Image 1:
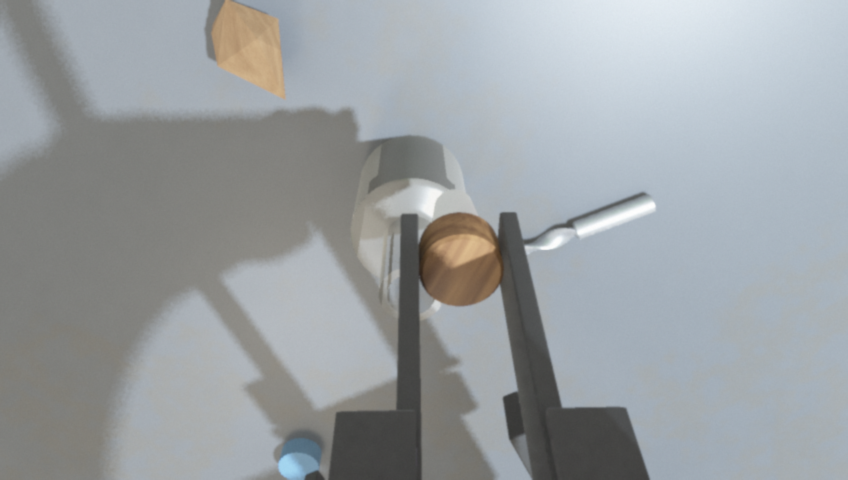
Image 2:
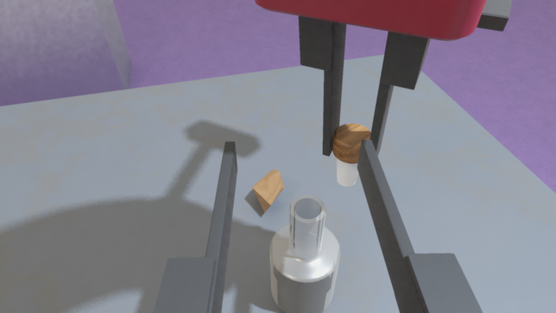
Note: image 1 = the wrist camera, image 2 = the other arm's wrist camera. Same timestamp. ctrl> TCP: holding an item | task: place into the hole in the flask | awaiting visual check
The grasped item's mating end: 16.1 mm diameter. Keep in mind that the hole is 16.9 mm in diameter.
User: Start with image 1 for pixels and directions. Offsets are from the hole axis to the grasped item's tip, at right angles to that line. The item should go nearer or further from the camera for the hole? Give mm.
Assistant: Further, 32.7 mm.

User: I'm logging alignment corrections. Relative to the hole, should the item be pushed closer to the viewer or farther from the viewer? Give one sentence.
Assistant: It should be pushed farther from the viewer.

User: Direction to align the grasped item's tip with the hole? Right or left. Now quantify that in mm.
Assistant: left, 15.5 mm

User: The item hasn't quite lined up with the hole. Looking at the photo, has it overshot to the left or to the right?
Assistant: It has overshot to the right.

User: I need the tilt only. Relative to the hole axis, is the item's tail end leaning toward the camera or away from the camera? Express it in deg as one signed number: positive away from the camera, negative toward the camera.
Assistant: 1
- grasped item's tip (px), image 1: (453, 206)
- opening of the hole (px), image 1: (411, 295)
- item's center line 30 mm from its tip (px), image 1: (459, 254)
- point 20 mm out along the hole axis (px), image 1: (410, 329)
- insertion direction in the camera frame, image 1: [-0.01, -0.47, 0.88]
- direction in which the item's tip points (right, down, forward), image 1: [-0.01, -0.49, 0.87]
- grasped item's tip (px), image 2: (346, 179)
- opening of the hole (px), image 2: (307, 208)
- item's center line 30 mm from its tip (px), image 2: (351, 146)
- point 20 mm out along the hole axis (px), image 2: (309, 186)
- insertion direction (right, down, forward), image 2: [0.01, 0.74, 0.67]
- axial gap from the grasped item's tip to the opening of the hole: 0.3 mm
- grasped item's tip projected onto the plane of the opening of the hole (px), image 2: (346, 180)
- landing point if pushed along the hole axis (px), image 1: (453, 206)

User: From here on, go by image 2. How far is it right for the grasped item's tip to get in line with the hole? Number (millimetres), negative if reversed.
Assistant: -22.1

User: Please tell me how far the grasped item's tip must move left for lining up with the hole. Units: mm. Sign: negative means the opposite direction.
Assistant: 22.1
